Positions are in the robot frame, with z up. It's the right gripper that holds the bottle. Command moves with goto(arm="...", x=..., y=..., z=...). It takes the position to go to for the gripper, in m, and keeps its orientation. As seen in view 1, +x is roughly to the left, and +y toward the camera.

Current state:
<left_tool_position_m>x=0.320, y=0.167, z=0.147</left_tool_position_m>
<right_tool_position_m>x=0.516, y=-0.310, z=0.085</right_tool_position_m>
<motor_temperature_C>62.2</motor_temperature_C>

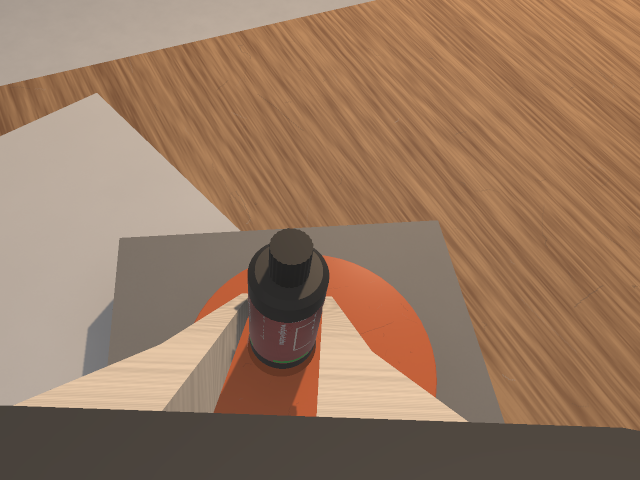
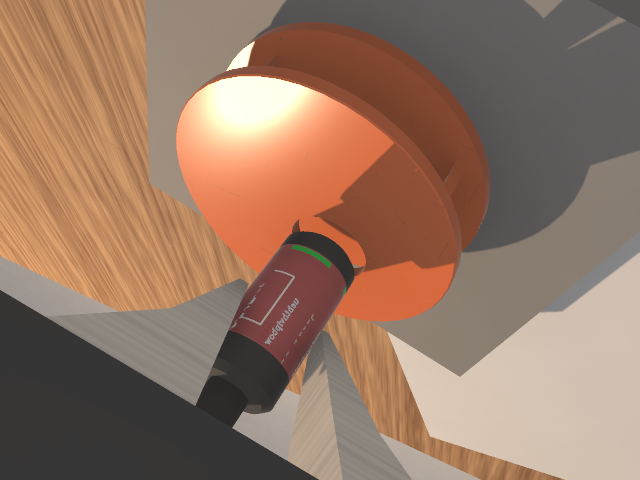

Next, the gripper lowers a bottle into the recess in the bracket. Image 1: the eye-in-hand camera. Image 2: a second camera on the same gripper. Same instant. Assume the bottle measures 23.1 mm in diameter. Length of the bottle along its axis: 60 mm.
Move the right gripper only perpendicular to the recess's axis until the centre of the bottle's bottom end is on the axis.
goto(arm="right", x=0.516, y=-0.310, z=0.085)
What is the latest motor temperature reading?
62.2 C
